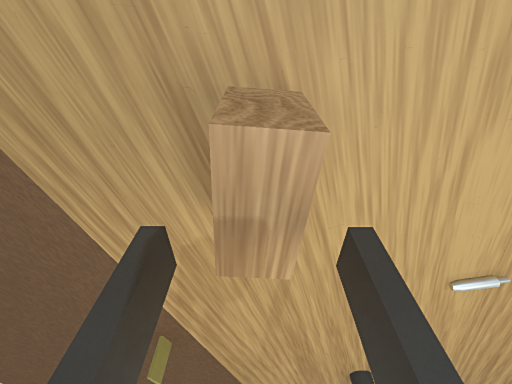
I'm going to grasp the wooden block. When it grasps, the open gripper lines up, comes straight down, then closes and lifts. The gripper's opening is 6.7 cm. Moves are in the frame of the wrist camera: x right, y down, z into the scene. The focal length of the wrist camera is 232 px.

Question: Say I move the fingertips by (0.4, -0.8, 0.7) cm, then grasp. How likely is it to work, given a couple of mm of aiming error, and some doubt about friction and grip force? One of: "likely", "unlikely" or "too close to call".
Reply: too close to call
